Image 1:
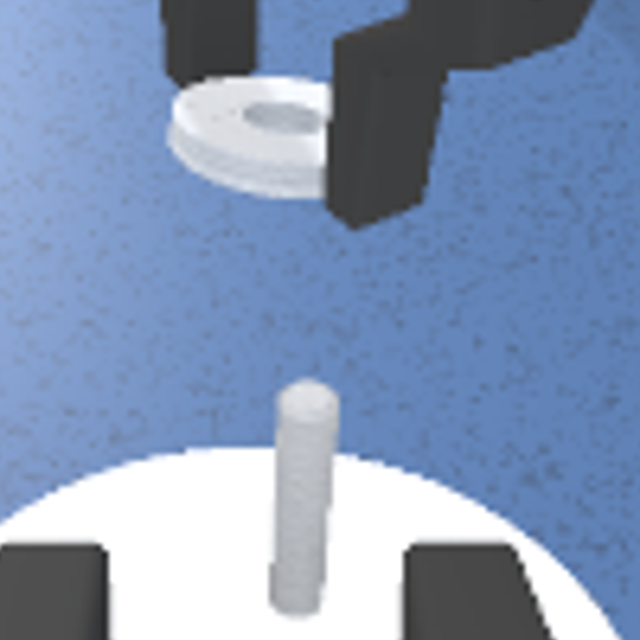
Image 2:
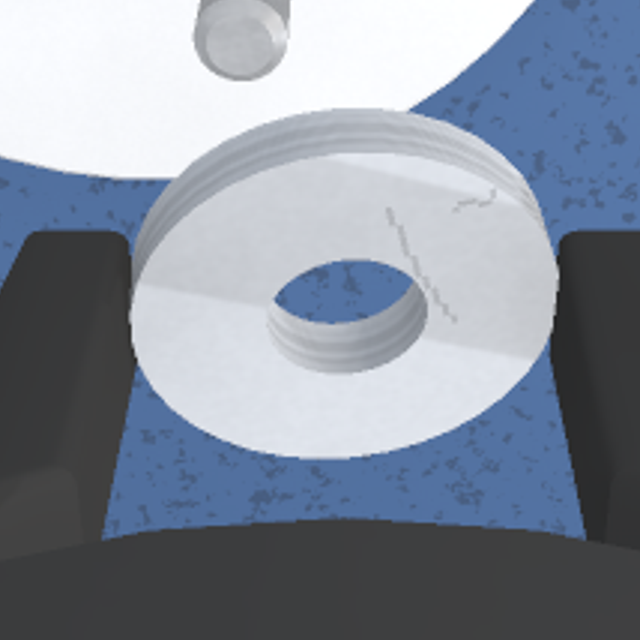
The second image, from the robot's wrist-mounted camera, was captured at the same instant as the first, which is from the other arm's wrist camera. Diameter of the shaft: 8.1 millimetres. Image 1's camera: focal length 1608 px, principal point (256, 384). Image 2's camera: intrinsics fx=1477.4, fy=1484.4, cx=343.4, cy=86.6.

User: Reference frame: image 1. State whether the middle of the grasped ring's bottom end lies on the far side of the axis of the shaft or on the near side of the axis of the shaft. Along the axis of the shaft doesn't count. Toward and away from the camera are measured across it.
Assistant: Far side
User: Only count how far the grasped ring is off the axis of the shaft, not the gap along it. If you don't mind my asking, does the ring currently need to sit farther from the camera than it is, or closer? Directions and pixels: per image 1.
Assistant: closer
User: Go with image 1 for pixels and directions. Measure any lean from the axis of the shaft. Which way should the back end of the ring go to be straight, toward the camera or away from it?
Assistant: Toward the camera, by 10.6°.
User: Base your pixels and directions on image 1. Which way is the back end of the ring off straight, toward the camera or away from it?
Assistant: Away from the camera, by 10.6°.
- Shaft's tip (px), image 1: (309, 395)
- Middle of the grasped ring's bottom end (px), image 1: (281, 152)
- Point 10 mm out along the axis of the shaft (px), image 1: (313, 337)
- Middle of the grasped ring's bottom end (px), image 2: (340, 268)
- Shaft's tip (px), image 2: (239, 45)
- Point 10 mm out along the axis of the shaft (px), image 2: (231, 101)
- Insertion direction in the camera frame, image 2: [0.00, -0.46, 0.89]
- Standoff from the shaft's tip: 33.0 mm
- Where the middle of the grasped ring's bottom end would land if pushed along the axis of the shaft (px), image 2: (341, 46)
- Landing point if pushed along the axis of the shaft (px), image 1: (272, 358)
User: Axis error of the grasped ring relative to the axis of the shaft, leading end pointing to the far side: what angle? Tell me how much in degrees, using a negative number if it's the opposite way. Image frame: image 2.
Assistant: -9.3
